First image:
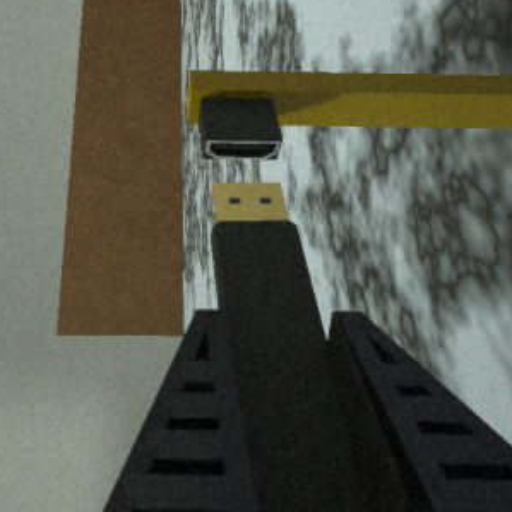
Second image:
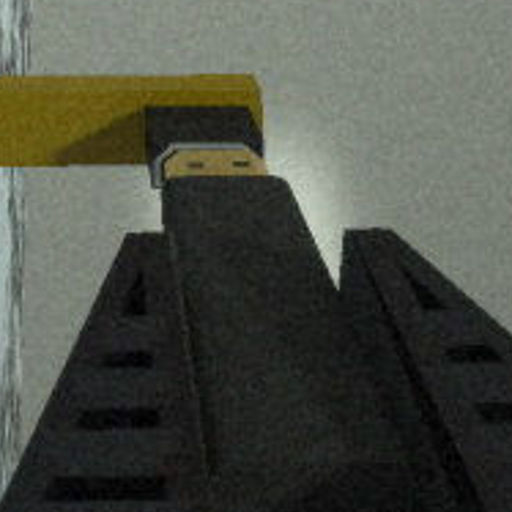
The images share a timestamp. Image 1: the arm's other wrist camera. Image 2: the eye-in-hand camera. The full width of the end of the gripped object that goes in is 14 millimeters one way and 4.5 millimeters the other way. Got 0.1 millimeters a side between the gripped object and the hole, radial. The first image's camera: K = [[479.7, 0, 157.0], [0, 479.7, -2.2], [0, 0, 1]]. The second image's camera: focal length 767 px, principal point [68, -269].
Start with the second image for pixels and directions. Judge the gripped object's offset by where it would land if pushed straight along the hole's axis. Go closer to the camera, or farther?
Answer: Farther.
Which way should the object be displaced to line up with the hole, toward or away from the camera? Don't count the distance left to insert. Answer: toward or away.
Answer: away
